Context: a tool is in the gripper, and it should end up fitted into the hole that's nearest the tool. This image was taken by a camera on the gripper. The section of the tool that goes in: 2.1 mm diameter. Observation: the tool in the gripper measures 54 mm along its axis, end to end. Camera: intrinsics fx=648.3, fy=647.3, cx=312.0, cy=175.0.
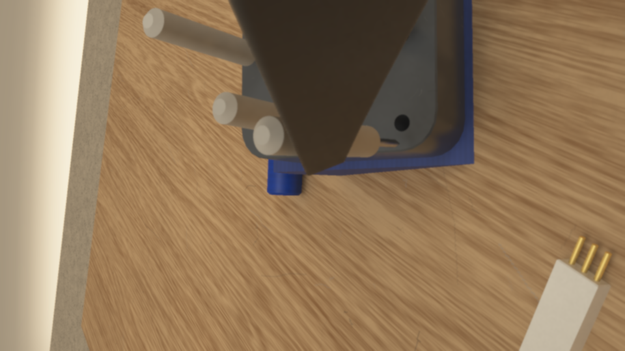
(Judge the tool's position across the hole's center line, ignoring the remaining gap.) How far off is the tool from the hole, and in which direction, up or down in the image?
5.2 mm down
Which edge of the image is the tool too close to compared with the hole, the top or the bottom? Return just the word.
bottom
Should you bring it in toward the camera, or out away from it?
Out away from it
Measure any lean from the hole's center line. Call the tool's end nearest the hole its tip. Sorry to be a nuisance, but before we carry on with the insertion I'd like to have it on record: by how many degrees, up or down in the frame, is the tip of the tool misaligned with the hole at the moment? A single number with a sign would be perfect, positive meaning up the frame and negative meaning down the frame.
+4°
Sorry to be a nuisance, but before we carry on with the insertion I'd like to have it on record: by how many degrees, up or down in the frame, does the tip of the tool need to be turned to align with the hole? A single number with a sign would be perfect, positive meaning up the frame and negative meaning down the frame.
-4°
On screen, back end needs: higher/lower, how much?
Higher, 4°
